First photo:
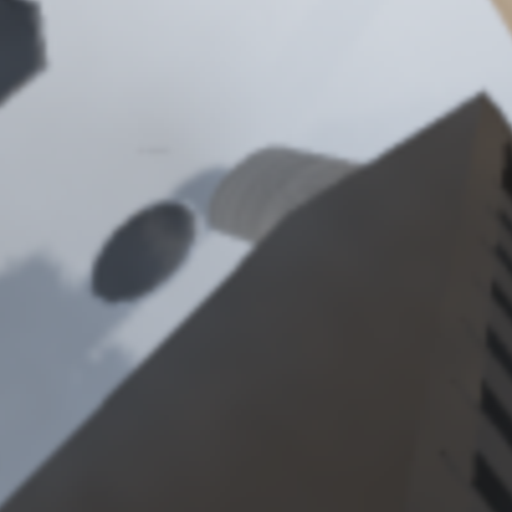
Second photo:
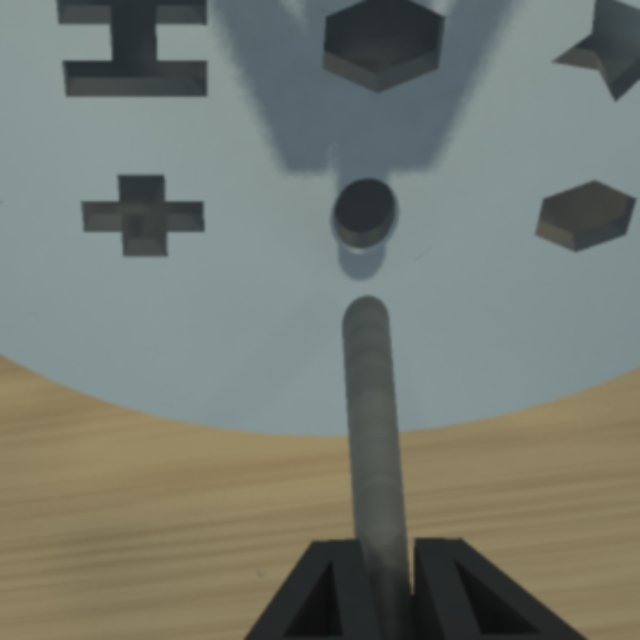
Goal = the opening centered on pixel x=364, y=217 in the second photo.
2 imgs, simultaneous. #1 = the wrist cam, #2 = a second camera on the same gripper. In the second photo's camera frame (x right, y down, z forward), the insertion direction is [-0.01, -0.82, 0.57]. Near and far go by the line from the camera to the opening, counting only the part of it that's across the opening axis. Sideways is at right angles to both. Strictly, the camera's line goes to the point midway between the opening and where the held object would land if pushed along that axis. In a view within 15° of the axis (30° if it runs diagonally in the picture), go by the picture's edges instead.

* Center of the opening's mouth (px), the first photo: (146, 252)
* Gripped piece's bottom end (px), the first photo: (251, 188)
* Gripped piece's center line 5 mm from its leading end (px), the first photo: (276, 195)
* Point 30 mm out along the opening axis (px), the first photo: (306, 310)
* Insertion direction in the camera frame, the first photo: [-0.46, 0.08, 0.88]
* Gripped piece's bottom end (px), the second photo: (365, 324)
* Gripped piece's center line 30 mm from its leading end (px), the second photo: (386, 615)
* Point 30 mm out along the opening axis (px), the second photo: (384, 502)
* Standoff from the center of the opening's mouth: 6 mm
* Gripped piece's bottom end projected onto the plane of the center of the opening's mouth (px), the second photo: (362, 272)
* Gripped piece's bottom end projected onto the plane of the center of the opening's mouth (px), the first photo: (221, 181)
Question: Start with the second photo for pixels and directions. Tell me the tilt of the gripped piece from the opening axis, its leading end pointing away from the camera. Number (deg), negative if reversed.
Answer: 1
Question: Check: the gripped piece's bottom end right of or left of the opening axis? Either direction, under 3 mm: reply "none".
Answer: none
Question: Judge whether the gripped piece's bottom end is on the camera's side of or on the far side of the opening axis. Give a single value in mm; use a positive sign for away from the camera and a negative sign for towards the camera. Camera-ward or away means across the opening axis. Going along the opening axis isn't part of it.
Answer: 8
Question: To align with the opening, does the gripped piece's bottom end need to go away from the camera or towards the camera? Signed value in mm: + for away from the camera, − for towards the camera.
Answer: -8
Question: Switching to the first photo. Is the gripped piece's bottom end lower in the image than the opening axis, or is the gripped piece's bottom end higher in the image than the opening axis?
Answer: Higher
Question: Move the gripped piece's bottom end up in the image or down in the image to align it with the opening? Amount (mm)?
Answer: Down, 7 mm
